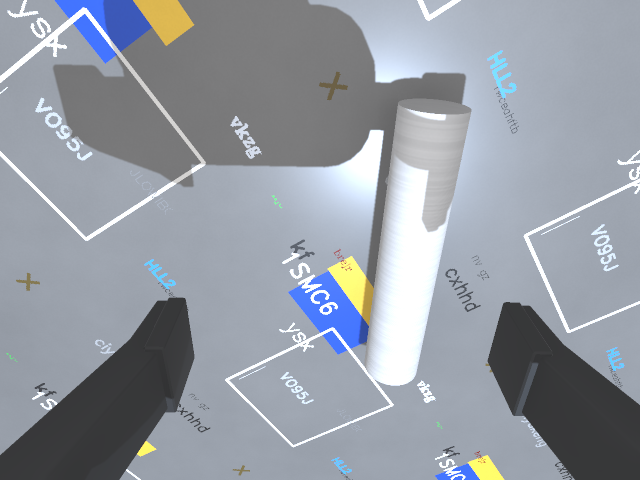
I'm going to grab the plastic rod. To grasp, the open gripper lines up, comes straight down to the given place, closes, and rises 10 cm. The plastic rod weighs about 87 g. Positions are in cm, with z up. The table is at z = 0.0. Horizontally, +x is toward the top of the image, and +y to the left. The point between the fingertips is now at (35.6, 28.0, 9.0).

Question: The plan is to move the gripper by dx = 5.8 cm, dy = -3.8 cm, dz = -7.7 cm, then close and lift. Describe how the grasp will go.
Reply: It's held firmly, and lifts cleanly.
